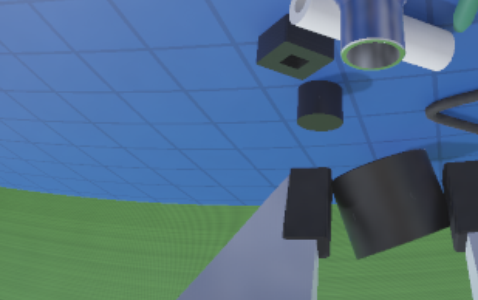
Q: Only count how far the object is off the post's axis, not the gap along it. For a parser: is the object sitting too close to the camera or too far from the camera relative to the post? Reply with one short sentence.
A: It is too close to the camera.
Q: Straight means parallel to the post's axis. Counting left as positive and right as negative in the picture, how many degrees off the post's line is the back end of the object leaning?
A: -17°
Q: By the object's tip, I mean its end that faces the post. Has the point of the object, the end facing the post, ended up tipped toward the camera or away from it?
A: Toward the camera
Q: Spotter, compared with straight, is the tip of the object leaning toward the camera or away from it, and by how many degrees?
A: Toward the camera, 9°
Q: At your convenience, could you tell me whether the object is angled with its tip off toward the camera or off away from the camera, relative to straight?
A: Toward
